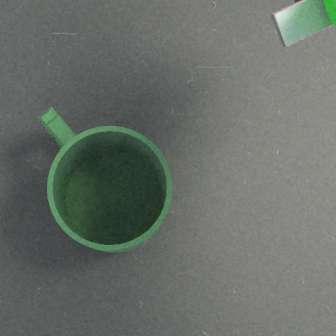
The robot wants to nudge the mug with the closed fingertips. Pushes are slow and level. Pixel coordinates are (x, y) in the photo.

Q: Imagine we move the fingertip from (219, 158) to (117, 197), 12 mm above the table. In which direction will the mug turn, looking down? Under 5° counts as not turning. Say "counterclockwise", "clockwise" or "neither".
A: clockwise

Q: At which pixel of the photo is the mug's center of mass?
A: (106, 188)

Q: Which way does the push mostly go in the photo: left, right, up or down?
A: left
